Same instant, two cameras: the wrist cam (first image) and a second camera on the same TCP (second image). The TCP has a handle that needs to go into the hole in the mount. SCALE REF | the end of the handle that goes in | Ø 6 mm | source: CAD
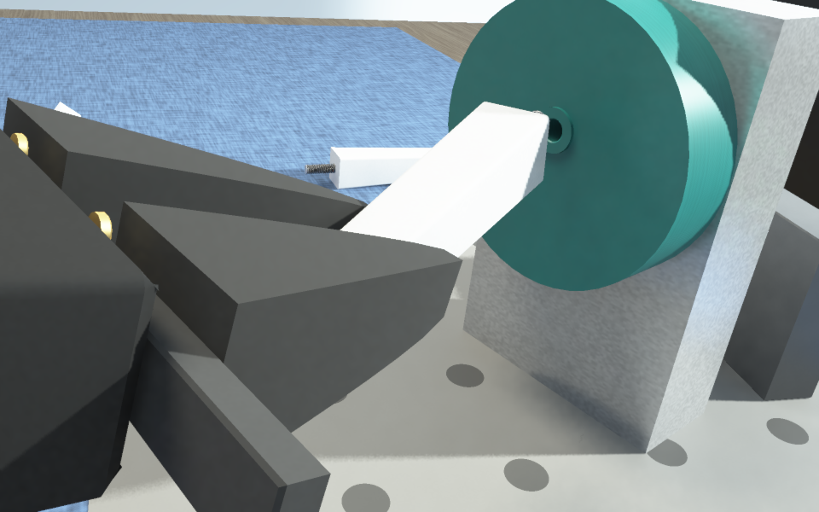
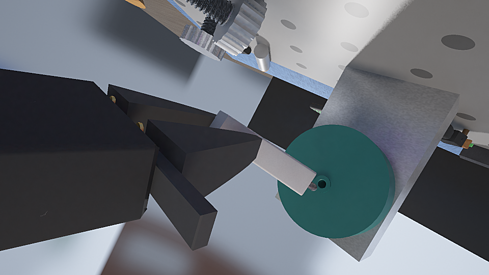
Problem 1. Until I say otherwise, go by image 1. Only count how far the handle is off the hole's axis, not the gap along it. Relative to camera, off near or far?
Near

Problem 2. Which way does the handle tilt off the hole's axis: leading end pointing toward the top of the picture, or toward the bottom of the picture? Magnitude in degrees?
up, 16°

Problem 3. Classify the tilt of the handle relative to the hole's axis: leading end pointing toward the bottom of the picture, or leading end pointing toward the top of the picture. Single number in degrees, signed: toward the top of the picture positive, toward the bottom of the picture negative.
16

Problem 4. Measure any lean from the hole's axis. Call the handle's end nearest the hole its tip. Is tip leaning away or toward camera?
away
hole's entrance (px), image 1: [552, 130]
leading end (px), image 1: [537, 119]
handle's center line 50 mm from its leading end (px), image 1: [459, 190]
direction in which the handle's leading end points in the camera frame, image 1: [0.51, -0.48, 0.71]
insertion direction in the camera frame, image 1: [0.76, -0.23, 0.61]
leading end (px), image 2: [314, 187]
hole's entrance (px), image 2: [321, 183]
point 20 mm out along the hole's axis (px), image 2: [311, 181]
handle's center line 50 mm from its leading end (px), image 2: [274, 160]
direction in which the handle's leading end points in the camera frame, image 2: [0.71, 0.48, 0.51]
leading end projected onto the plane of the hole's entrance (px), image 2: [318, 188]
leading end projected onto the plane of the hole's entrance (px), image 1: [556, 116]

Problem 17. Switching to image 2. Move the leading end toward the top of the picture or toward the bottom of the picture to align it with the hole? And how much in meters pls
up, 0.0043 m

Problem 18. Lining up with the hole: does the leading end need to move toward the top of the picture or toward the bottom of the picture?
up
